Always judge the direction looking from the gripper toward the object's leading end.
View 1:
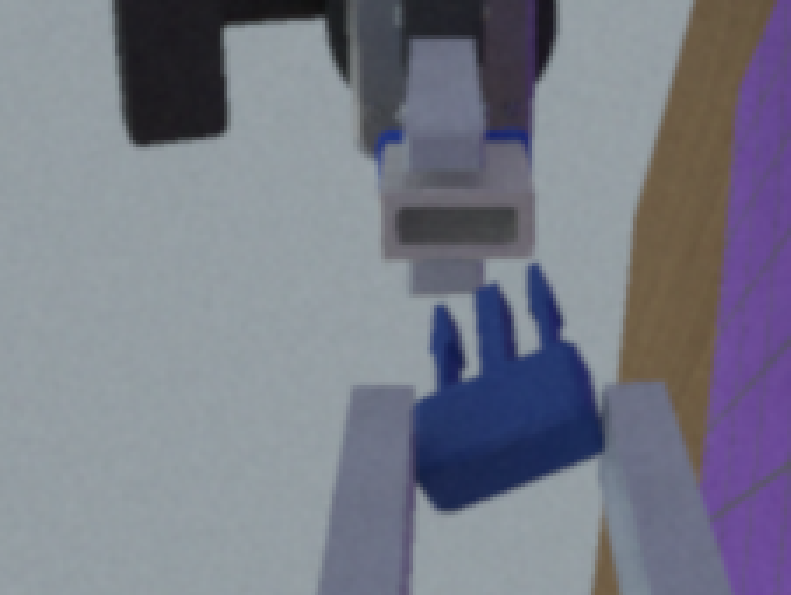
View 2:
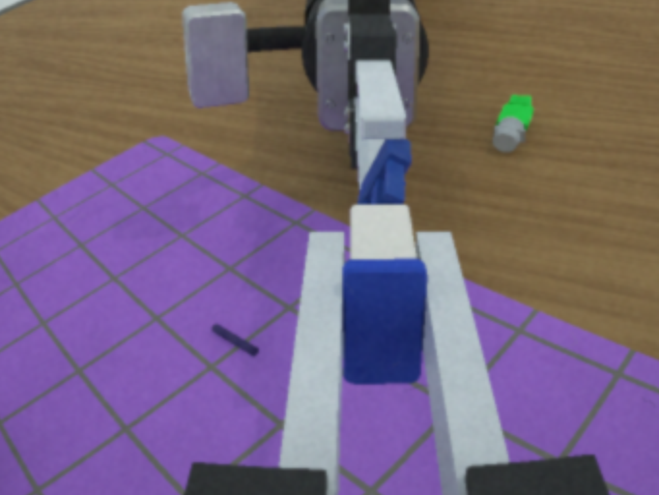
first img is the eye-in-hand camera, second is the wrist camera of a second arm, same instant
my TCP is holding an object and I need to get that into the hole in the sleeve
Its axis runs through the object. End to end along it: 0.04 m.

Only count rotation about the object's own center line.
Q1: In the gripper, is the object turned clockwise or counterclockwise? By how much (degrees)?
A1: counterclockwise, 25°

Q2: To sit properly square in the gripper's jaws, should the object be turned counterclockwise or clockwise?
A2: clockwise
